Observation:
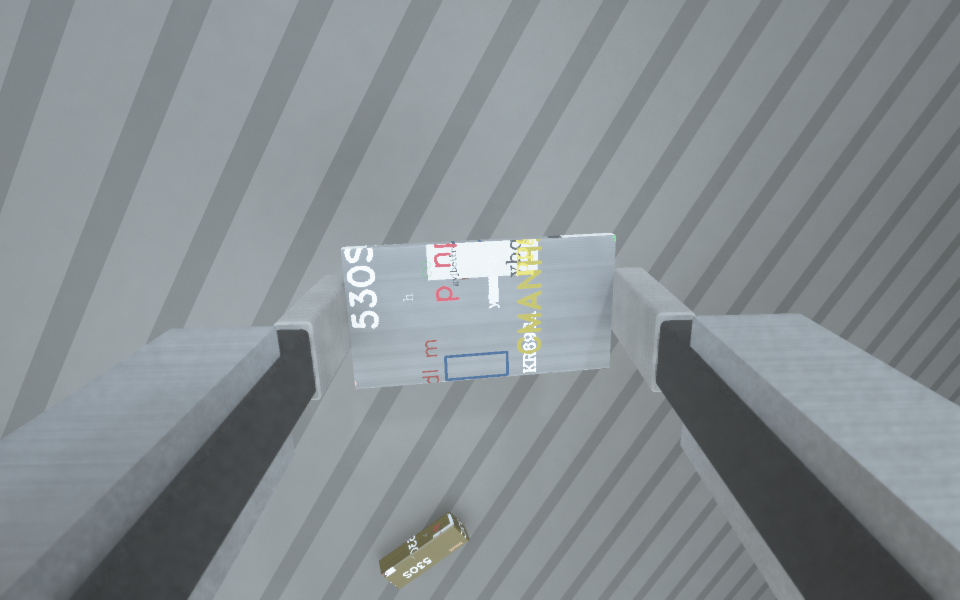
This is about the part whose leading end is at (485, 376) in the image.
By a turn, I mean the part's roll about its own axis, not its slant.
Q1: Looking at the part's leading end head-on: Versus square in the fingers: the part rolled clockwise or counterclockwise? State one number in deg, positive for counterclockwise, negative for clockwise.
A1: -8
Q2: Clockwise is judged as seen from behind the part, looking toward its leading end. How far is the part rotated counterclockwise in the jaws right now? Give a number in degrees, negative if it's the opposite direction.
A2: 8
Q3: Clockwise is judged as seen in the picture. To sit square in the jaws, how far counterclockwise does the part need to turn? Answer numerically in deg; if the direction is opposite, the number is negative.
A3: -8
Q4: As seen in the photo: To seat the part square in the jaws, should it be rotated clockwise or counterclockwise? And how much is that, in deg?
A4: Clockwise, 8°
